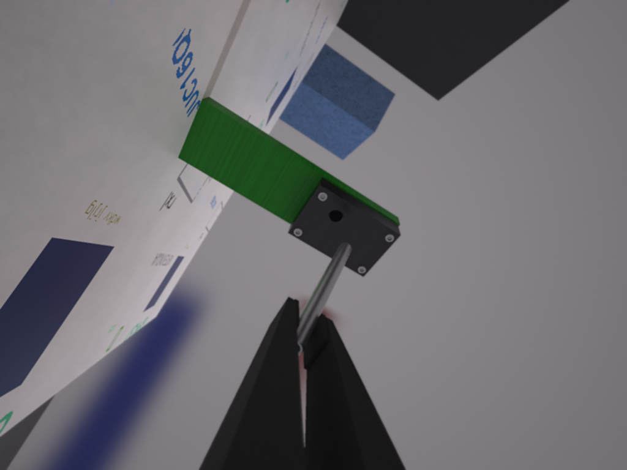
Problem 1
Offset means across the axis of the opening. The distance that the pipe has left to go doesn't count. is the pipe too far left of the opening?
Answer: no

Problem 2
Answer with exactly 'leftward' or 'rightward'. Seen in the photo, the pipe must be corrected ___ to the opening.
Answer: leftward

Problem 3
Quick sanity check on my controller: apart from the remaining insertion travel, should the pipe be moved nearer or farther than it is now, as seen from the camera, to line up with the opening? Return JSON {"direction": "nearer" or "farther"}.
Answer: {"direction": "nearer"}

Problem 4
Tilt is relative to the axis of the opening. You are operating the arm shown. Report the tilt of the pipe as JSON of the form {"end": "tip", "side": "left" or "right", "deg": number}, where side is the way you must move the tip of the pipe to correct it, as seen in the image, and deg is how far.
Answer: {"end": "tip", "side": "left", "deg": 11.7}

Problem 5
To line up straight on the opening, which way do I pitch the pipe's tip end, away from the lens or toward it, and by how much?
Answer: Toward the lens, 6.2°
